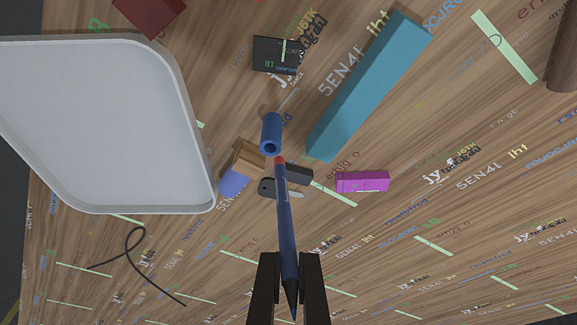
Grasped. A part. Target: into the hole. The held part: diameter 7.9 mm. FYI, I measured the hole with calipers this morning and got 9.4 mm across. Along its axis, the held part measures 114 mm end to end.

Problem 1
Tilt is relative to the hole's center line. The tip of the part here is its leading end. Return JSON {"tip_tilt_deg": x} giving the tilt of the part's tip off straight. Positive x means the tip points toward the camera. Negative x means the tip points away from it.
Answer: {"tip_tilt_deg": -12}
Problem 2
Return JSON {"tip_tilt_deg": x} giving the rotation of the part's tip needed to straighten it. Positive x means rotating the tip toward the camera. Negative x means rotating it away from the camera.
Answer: {"tip_tilt_deg": 12}
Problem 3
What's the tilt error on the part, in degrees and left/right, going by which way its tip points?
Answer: 4° left
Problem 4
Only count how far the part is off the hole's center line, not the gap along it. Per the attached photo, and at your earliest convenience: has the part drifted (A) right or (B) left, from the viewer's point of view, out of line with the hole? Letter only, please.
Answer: A
